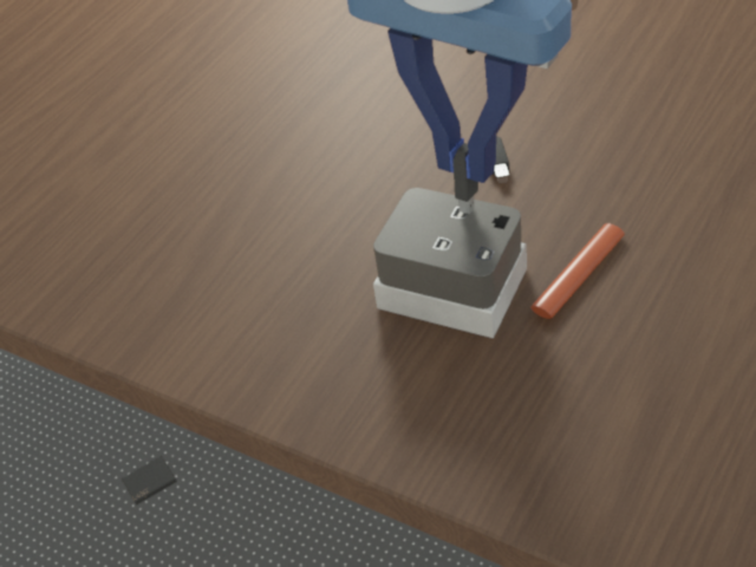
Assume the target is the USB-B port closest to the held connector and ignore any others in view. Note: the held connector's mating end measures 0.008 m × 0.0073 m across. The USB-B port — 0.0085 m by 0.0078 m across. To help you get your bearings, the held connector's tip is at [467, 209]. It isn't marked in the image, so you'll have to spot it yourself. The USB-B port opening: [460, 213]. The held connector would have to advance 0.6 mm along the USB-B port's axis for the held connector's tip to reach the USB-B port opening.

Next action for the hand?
Swing the held connector's back end 5° toward the viewer, pivoting on its tip. Roll it 9° anticlockwise, as seen from its back end. Shift the held connector 4 mm to the left and 2 mm toward the viewer. Then slide it straight in.
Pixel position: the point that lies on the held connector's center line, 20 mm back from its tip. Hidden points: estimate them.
[466, 184]
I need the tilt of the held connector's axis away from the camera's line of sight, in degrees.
53
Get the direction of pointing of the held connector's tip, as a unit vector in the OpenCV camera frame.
[0.08, 0.76, 0.65]
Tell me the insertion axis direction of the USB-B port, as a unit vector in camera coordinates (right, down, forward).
[0.11, 0.69, 0.71]
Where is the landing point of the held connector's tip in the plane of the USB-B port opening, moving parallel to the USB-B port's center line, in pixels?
[467, 210]
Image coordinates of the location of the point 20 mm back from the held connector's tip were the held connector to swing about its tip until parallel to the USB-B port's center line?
[465, 185]
